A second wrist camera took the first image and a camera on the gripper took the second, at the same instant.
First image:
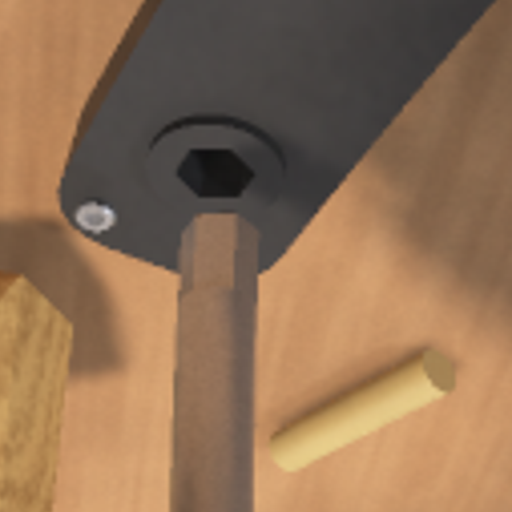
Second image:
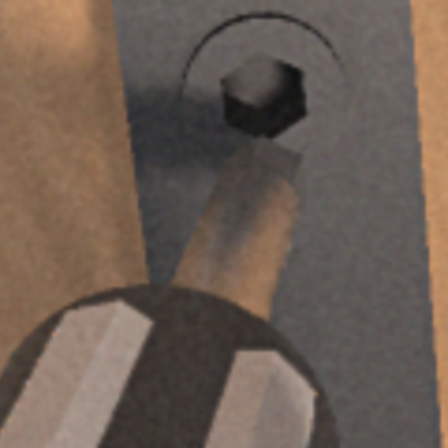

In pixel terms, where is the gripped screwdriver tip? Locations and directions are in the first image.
(220, 229)
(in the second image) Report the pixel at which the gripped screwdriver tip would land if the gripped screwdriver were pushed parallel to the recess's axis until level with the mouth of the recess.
(259, 135)
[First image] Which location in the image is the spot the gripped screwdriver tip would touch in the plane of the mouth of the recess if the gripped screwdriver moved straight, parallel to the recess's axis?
(235, 157)
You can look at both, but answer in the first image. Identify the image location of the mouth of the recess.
(214, 173)
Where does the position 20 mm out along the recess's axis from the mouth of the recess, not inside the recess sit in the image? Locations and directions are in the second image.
(278, 174)
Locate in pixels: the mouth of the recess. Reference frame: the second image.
(264, 97)
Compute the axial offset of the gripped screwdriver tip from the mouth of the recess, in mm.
11
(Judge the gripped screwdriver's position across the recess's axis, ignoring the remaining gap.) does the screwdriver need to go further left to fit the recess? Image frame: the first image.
yes
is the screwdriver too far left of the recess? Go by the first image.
no
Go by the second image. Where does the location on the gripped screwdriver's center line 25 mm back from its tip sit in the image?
(232, 268)
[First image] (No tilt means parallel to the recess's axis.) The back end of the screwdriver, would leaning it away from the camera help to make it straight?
No
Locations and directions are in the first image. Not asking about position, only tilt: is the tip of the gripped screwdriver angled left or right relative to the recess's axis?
Left
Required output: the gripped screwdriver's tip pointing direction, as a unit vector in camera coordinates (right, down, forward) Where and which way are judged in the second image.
[0.13, -0.43, 0.89]
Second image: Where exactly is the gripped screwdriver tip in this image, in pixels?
(266, 178)
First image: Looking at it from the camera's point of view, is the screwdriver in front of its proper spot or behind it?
front
